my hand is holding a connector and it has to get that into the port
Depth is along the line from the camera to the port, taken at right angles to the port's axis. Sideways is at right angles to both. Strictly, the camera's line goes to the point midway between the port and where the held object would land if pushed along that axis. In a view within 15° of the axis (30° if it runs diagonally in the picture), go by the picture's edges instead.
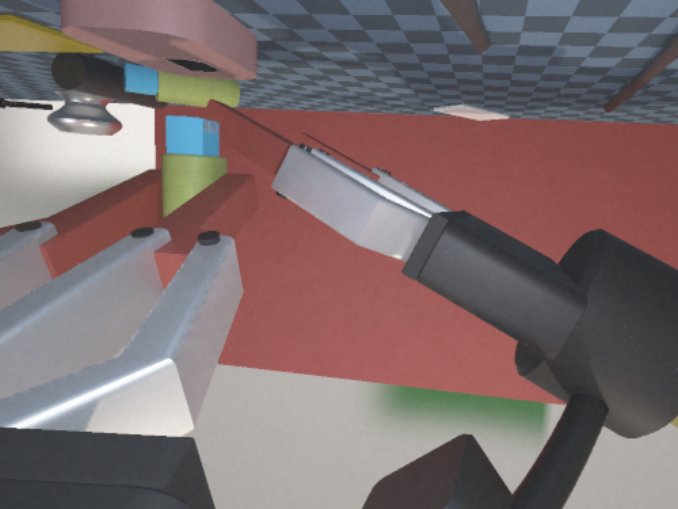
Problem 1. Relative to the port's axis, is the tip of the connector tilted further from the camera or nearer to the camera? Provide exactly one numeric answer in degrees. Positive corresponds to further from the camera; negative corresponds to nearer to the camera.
0.0

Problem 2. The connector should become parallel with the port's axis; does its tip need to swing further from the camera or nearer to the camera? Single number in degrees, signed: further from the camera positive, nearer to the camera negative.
0.0

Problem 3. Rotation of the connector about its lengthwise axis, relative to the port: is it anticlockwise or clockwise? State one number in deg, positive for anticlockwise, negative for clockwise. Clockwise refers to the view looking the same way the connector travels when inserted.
0.0
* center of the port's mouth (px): (195, 65)
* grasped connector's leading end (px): (195, 119)
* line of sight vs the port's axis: 78.9°
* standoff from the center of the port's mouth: 0.017 m
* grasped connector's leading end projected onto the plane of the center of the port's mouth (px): (195, 66)
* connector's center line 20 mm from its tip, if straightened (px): (196, 181)
